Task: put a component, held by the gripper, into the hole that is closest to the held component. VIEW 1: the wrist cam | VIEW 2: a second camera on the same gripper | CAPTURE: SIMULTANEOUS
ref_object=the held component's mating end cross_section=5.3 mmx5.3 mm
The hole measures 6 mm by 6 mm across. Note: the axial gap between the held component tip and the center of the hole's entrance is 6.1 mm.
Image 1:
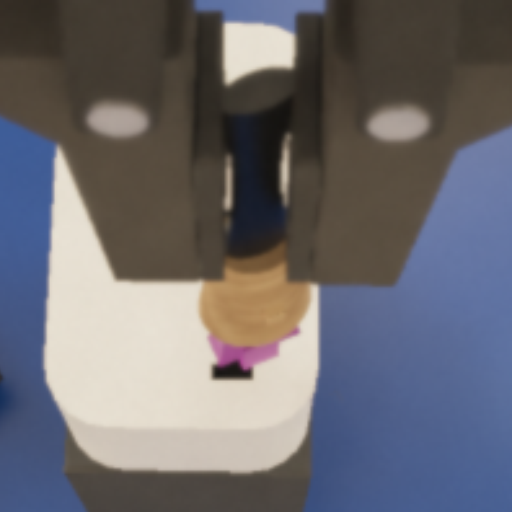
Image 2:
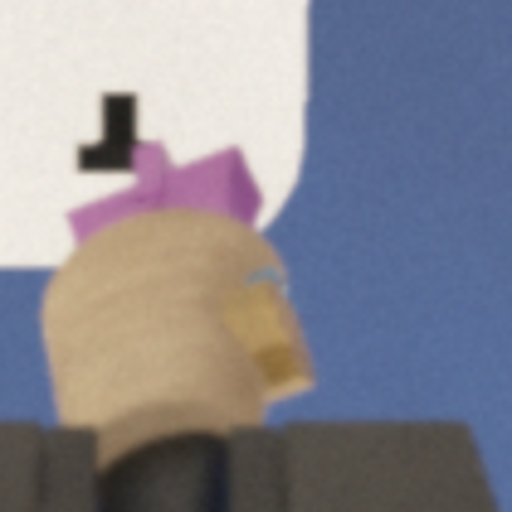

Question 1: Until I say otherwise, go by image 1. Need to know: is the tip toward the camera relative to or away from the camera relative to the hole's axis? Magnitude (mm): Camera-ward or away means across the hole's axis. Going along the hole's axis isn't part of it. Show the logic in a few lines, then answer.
Image 1: tip at (253, 347), hole at (232, 359)
Image 2: tip at (164, 174), hole at (119, 133)
Let g be the gap along the axis, d the offset away from image 1's camera, and s the offset to the right in image 1
s ≈ 3.0 mm
In image 1 it looks 1.7 mm out along the axis: 0.3 g + 0.95 d - 0.03 s = 1.7
In image 2 it looks 2.6 mm out along the axis: 0.43 g - 0.9 d - 0.05 s = 2.6
Solving: g = 6.2 mm, d = -0.1 mm
=> Toward, 0.1 mm

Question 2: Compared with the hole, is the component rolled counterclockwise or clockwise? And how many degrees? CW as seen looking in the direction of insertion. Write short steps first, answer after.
Across its tip, its midline runs from (236, 354) to (271, 340)
Matched to the hole, that would run from (234, 346) to (273, 347)
So it's rolled about 24° counterclockwise
=> Counterclockwise, 24 deg

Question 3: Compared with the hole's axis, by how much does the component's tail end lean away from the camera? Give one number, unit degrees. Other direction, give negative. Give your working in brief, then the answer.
If it were straight, the component would be seen about 18° from end-on
It's seen about 19° from end-on
Its tail end leans 19 - 18 = 1° away from the camera, so its tip points toward the camera
=> 1

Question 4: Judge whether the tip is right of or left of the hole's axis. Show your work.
Tip at (253, 347), hole at (232, 359)
Gap along the axis ≈ 6.1 mm
Pushed straight in, it lands at (253, 360)
Its miss has a component of 21.3 px right
Scale that way ≈ 7.0 px/mm
Offset = 21.3 / 7.0 = 3.0 mm
=> Right
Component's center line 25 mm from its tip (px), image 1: (255, 278)
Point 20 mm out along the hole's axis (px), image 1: (231, 313)
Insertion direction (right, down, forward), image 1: [0.00, 0.23, 0.97]
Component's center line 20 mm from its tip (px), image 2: (164, 320)
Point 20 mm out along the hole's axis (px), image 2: (114, 276)
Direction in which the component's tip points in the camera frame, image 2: [0.00, -0.43, 0.90]
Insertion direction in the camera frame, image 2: [0.00, -0.45, 0.89]
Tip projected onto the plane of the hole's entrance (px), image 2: (164, 133)

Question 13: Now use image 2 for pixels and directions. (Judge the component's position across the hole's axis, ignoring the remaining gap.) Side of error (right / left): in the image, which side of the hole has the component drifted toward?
Right

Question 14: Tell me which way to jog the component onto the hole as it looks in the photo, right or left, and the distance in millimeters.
Left, 3.0 millimeters
